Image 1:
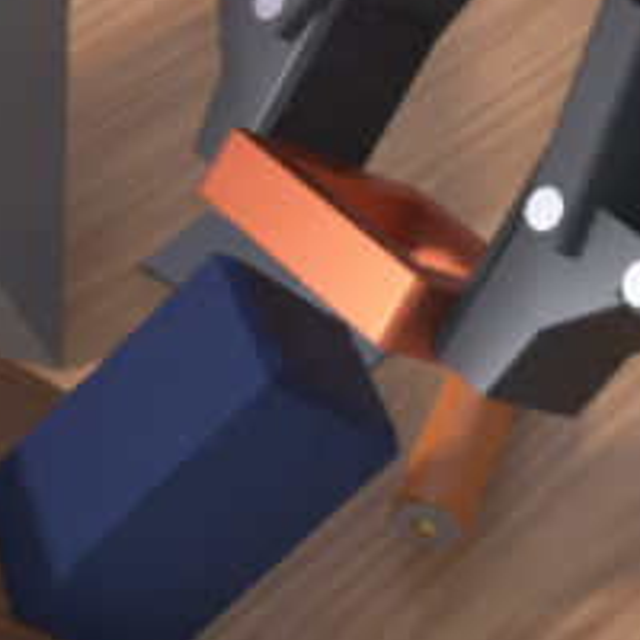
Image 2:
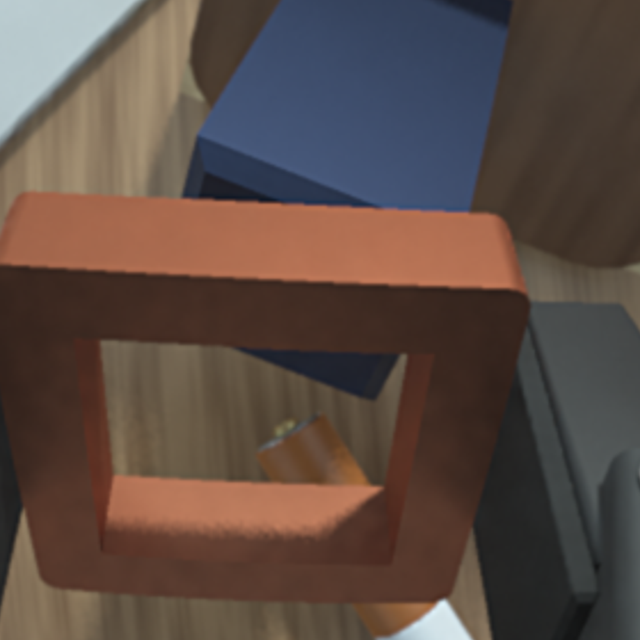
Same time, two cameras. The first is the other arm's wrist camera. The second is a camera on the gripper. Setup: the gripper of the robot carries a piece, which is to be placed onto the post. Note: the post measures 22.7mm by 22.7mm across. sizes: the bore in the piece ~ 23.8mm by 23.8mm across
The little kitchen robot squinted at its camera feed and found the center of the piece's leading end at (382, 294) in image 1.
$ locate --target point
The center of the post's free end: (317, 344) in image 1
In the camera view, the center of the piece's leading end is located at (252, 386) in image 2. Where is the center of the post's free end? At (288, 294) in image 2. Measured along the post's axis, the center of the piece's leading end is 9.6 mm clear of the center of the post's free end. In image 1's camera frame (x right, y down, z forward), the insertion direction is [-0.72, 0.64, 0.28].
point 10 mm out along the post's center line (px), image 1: (378, 288)
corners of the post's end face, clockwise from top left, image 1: (239, 257), (346, 323), (396, 430), (286, 366)
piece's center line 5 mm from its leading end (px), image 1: (404, 257)
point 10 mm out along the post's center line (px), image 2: (253, 380)
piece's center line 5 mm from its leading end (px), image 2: (250, 431)
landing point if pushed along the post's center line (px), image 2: (285, 303)
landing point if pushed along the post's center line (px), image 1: (324, 348)
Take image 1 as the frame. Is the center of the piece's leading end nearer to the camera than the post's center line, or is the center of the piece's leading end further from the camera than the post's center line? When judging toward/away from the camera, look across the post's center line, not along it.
further
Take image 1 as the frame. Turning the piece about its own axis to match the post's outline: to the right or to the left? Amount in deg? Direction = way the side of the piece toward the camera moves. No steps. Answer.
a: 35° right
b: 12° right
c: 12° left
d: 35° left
c
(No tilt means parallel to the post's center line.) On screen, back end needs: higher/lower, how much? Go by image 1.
Lower, 16°
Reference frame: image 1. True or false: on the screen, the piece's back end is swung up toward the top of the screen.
True
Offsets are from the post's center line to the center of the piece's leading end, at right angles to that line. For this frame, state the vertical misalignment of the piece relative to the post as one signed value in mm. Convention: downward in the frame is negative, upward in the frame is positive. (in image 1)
-0.9 mm
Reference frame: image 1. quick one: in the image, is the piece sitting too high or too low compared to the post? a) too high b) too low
b
